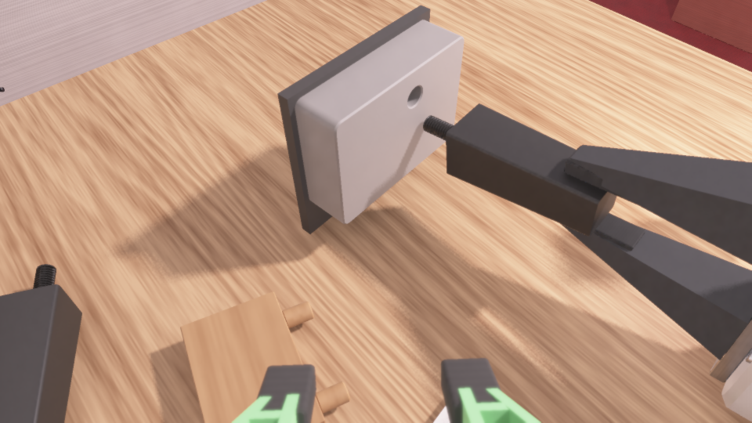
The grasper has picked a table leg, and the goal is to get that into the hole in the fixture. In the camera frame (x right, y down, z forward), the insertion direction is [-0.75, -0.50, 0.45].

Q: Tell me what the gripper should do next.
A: Swing the table leg's back end 3.1° toward the bottom of the picture and 3.6° further from the camera, pivoting on its tip. Move the table leg 7.4 mm toward the top of the picture and 17.6 mm nearer to the camera. Then push it straight in.
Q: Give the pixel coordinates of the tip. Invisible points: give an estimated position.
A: (428, 123)
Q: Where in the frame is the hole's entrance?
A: (415, 97)
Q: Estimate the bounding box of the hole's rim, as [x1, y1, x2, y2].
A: [408, 86, 422, 107]
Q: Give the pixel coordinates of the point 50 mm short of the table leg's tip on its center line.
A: (524, 167)
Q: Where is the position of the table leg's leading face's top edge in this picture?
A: (431, 115)
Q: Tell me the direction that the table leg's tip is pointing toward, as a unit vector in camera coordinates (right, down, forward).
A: [-0.74, -0.44, 0.51]
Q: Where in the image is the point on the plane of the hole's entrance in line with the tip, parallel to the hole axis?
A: (423, 120)
